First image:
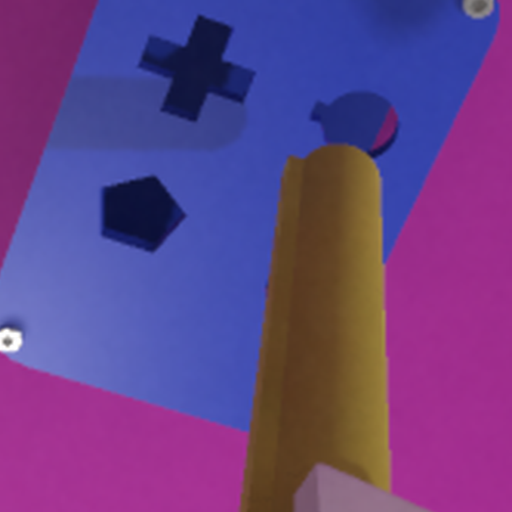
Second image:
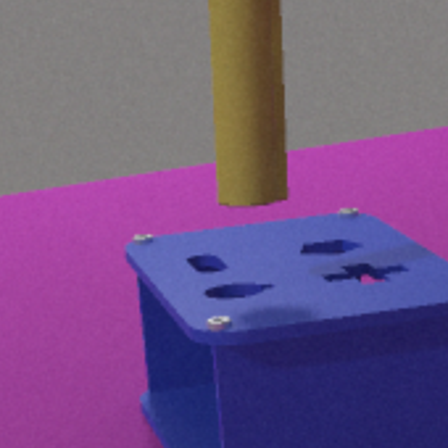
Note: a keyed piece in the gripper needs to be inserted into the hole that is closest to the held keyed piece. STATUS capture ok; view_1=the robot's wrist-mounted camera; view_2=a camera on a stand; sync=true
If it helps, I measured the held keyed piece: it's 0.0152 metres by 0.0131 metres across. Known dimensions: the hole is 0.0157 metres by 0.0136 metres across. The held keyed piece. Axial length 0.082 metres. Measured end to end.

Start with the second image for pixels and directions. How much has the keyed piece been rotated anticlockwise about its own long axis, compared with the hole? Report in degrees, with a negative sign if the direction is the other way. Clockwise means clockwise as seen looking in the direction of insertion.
1.6
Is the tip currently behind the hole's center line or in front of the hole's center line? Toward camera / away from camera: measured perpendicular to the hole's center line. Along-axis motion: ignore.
behind
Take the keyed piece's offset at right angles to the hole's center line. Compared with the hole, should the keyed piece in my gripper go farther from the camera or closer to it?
It should go closer to the camera.
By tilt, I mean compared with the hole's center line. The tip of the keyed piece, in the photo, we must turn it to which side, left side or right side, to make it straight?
right
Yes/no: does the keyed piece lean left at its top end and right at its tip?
no
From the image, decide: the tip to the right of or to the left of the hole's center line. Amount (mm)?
4.6 mm right
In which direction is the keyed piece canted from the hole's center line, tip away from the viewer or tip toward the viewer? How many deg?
2.9° toward
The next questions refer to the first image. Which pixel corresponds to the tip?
[338, 179]
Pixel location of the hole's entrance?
[360, 126]
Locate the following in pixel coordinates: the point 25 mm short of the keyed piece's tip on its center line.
[334, 284]
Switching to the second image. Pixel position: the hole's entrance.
[234, 290]
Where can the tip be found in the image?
[247, 202]
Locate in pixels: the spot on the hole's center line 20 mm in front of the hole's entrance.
[226, 201]
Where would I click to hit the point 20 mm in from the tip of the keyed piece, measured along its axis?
[244, 110]
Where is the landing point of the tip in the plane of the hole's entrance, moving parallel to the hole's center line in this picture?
[255, 287]
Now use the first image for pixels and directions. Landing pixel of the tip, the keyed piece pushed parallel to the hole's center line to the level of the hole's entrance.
[333, 119]
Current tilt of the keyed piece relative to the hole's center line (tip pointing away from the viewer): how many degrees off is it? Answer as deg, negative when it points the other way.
-0.7
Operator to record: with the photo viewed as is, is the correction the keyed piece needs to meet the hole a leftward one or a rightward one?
Rightward
